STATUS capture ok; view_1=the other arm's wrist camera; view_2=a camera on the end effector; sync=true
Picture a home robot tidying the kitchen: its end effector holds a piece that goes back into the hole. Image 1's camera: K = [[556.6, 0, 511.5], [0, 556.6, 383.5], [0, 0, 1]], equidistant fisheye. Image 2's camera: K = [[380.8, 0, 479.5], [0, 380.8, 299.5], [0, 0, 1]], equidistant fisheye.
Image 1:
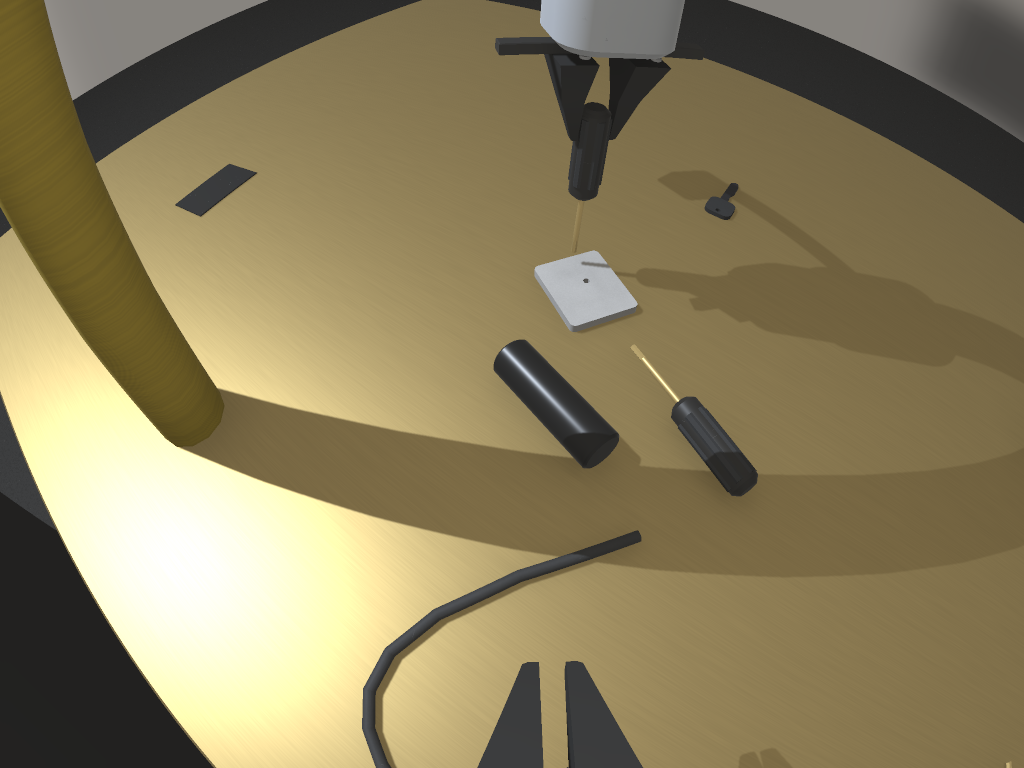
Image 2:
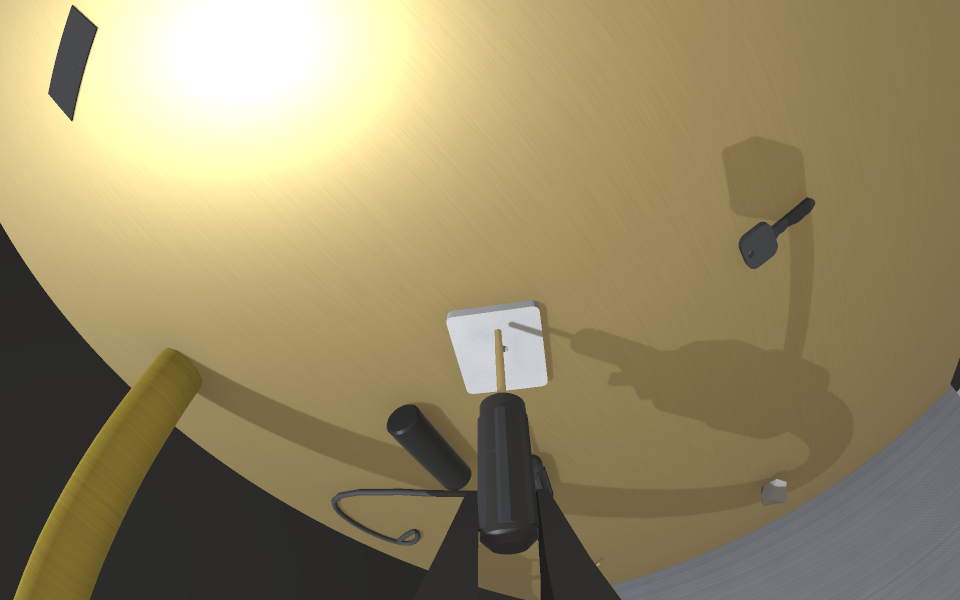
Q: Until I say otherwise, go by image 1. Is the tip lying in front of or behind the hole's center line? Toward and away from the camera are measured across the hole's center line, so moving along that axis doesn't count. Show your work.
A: Image 1: tip at [573, 251], hole at [586, 280]
Image 2: tip at [497, 331], hole at [504, 348]
Let g be the gap along the axis, d the offset away from image 1's camera, and s the offset to the right in image 1
s ≈ -10.0 mm
In image 1 it looks 16.8 mm out along the axis: 0.72 g + 0.69 d + 0.01 s = 16.8
In image 2 it looks -8.0 mm out along the axis: 0.65 g - 0.7 d + 0.32 s = -8.0
Solving: g = 8.9 mm, d = 15.2 mm
Answer: Behind
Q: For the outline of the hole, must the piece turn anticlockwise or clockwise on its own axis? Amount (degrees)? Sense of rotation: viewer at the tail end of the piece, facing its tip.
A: Unclear from this view: somewhere between 5° anticlockwise and 46° anticlockwise. A closer look or another angle would help.
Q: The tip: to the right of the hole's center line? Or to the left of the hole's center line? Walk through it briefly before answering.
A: Tip at [573, 251], hole at [586, 280]
Gap along the axis ≈ 8.9 mm
Pushed straight in, it lands at [572, 262]
Its miss has a component of 16.2 px to the left
Scale that way ≈ 1.62 px/mm
Offset = 16.2 / 1.62 = 10.0 mm
Answer: Left
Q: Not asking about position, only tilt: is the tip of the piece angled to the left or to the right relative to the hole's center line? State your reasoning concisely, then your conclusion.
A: Tip at [573, 251]
50 mm back along its center line: [584, 184]
If it were straight, that would be at [580, 184]
The difference has a component of 3.7 px to the right
At about 1.81 px/mm, that's 3.7 / 1.81 = 2.0 mm
Its tail end leans asin(2.0 / 50) = 2° that way, so its tip points to the left
Answer: Left
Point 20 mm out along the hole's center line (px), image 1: [589, 256]
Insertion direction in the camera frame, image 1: [0.00, 0.57, 0.82]
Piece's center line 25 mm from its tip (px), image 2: [500, 369]
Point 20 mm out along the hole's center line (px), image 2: [504, 376]
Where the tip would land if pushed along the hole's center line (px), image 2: [498, 319]
